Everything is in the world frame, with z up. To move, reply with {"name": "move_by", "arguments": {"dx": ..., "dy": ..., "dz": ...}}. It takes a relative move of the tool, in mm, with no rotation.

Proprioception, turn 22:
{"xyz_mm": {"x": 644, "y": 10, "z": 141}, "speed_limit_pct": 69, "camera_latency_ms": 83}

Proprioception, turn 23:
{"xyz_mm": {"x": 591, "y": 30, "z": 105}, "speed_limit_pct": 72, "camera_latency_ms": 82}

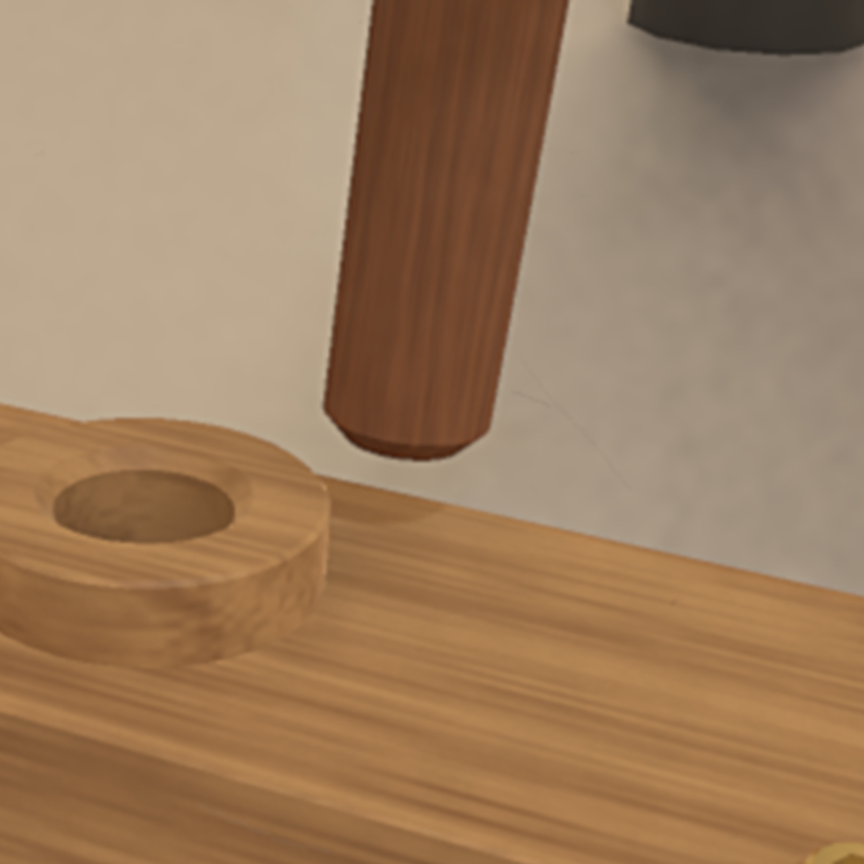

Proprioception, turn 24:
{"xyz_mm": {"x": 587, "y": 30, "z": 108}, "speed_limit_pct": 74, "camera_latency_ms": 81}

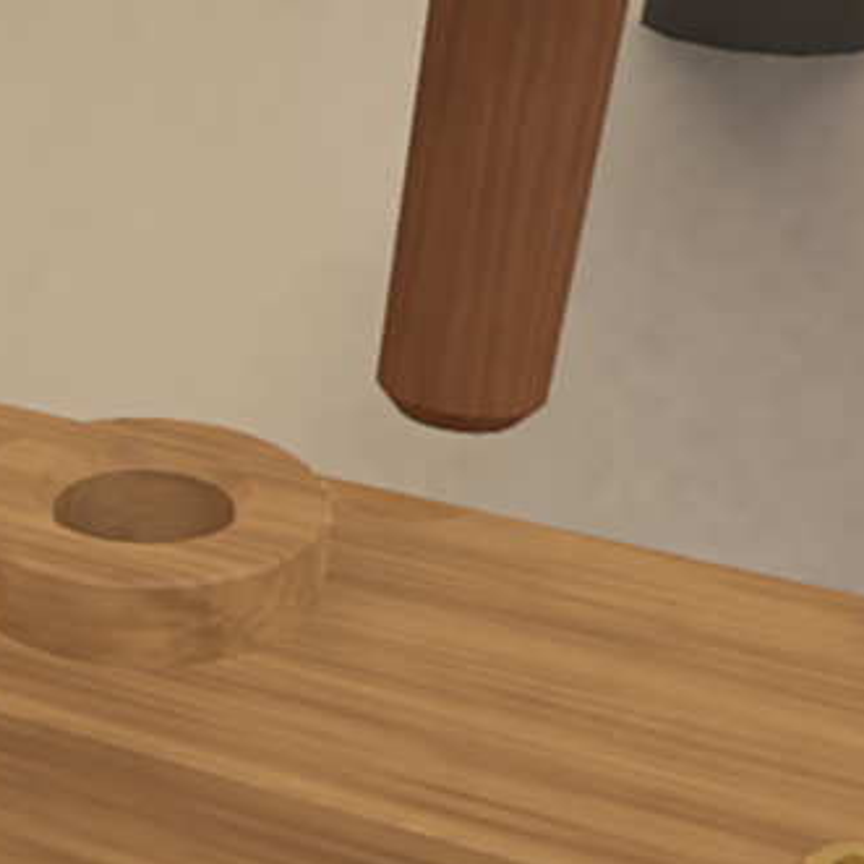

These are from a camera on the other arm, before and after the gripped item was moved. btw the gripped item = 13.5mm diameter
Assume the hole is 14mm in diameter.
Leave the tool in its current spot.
{"name": "move_by", "arguments": {"dx": 0, "dy": 0, "dz": 0}}

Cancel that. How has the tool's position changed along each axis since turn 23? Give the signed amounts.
{"x": -4, "y": 0, "z": 3}
